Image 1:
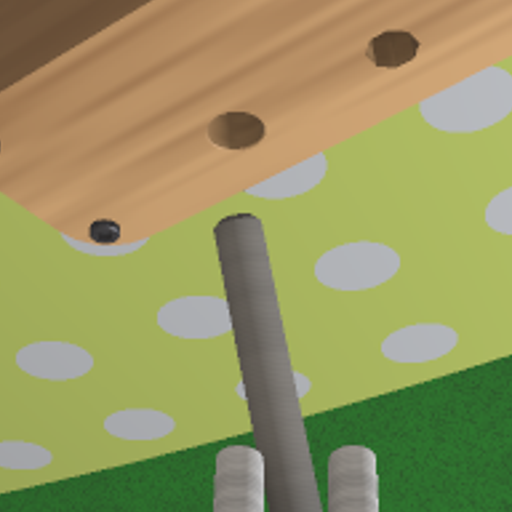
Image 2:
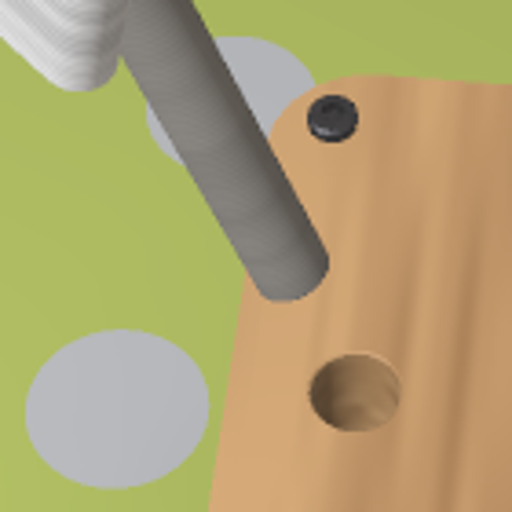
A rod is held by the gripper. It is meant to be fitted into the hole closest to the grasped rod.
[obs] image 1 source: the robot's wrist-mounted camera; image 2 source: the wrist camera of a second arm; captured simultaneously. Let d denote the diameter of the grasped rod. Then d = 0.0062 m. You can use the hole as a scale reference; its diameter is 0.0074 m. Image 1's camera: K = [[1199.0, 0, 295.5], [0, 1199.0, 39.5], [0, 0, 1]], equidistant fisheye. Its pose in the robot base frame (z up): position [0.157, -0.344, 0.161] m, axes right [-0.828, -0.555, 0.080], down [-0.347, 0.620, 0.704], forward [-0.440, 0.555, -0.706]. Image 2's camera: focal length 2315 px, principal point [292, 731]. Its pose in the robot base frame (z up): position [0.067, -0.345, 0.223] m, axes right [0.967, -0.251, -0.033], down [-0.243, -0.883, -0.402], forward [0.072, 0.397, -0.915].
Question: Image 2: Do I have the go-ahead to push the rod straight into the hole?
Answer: No. Tilt the rod's back end 19° right and 8° toward the camera, pivoting on its leading end. Move the rod 4 mm right and 5 mm toward the camera. Then push it straight in.
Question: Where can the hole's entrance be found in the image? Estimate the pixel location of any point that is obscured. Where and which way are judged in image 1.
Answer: [235, 131]
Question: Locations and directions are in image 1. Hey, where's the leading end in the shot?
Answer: [236, 219]
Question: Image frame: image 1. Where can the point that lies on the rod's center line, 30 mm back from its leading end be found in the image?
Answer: [283, 450]
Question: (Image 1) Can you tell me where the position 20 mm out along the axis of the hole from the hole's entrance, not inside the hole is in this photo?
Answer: [243, 260]
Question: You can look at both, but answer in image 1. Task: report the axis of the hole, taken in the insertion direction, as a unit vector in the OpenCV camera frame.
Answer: [-0.08, -0.70, 0.71]
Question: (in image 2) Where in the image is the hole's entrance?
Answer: [355, 391]
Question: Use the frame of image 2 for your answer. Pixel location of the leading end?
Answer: [296, 278]
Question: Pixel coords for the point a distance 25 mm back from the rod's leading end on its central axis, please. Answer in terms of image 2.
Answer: [168, 49]
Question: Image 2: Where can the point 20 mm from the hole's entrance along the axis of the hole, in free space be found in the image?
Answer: [353, 245]
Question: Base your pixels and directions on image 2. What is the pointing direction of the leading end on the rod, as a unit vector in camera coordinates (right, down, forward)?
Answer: [0.36, 0.49, 0.79]
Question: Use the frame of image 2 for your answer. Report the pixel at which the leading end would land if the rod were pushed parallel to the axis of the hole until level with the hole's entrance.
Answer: [300, 342]
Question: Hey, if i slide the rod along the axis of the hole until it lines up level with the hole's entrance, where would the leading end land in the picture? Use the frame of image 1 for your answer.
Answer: [232, 164]
